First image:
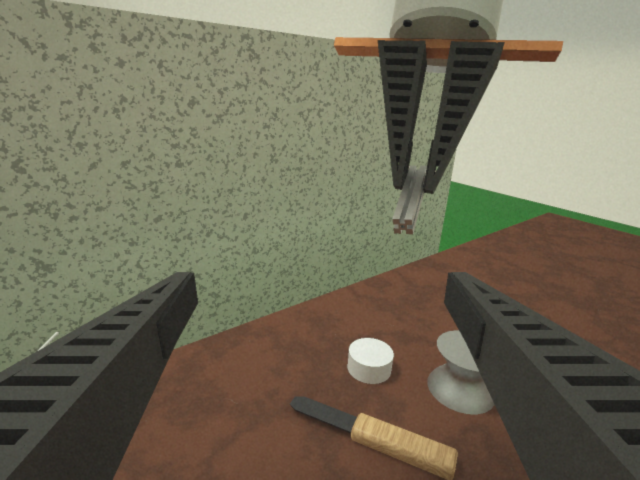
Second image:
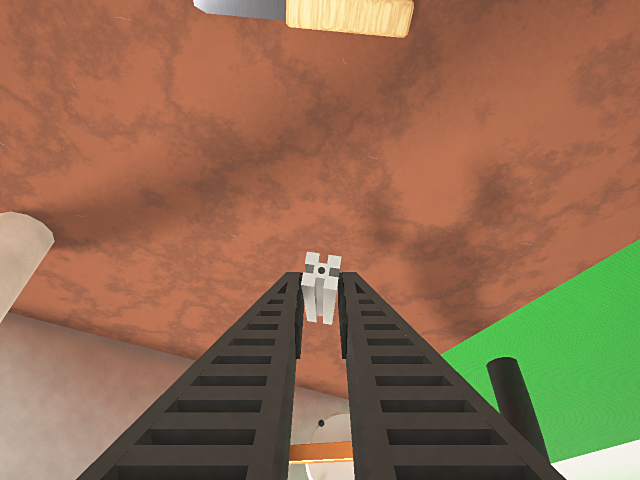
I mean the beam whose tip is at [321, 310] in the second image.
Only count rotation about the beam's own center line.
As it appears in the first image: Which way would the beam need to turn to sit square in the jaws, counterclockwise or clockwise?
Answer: Clockwise

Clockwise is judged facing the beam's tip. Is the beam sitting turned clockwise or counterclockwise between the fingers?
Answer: Counterclockwise

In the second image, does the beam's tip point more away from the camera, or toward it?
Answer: Away

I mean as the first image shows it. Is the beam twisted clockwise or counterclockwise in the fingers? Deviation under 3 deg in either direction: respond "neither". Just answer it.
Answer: Counterclockwise
